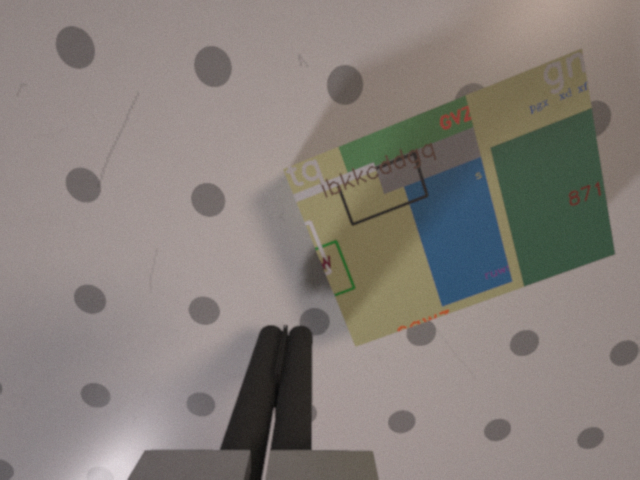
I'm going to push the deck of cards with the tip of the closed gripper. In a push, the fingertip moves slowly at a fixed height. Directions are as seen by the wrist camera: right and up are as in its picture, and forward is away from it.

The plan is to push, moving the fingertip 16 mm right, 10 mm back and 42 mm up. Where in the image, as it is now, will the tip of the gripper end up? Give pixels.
(333, 221)

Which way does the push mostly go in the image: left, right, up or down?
up

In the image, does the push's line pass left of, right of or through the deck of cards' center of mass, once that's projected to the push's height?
Left of it

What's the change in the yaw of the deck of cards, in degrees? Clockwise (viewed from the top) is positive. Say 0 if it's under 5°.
18
